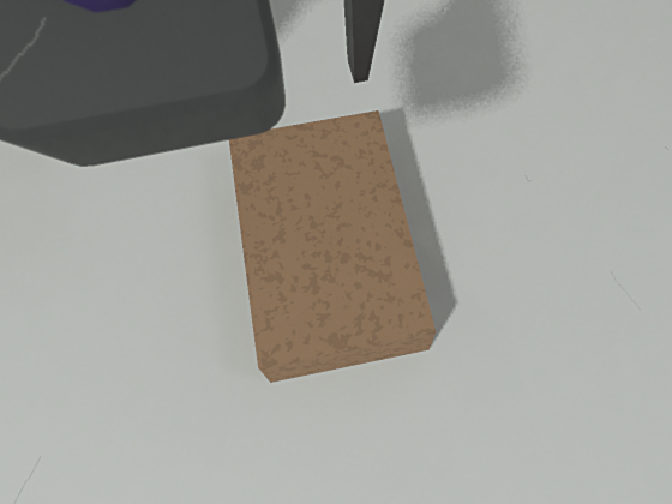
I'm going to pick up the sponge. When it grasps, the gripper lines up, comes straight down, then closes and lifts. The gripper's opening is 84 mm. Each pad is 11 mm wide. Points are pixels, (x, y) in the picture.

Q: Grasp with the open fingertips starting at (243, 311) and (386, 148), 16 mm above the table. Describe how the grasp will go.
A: A finger hits the sponge on the way in.
